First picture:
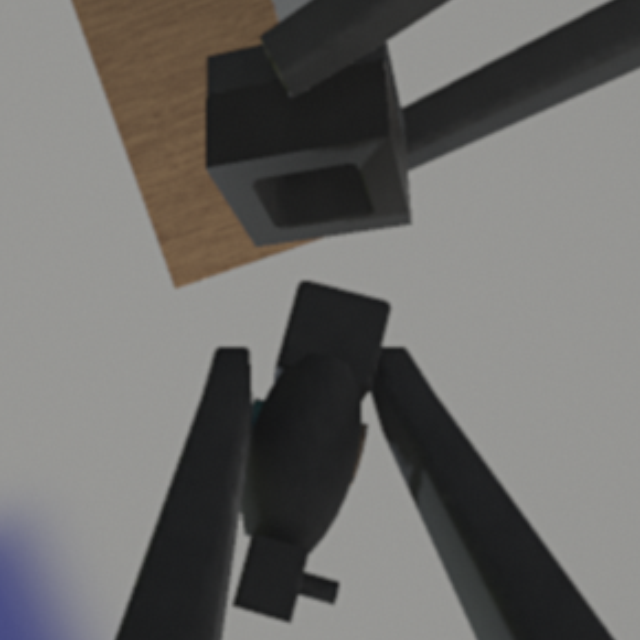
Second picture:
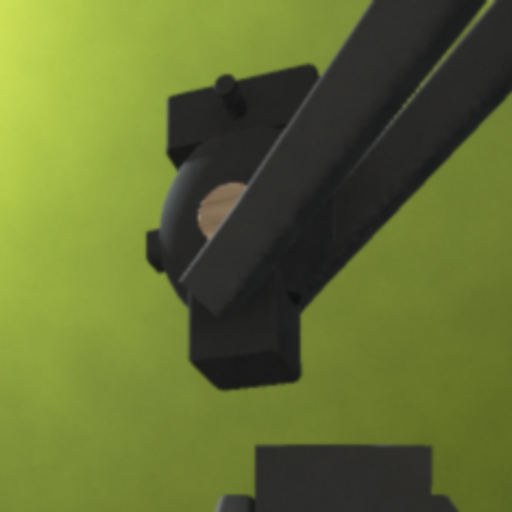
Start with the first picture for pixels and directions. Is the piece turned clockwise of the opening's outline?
Yes.

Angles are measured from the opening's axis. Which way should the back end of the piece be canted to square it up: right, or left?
It should be canted right.

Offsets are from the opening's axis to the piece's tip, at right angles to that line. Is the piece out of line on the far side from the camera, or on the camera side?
On the far side from the camera, 17.3 mm.

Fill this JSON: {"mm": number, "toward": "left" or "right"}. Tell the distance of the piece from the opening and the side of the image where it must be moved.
{"mm": 4.2, "toward": "left"}

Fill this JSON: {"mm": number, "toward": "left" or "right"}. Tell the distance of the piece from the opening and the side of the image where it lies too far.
{"mm": 4.2, "toward": "right"}

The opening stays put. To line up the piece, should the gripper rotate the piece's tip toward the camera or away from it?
Rotate the tip 4° away from the camera.

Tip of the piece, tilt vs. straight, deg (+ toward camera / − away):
4°

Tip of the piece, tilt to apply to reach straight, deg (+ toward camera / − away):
-4°
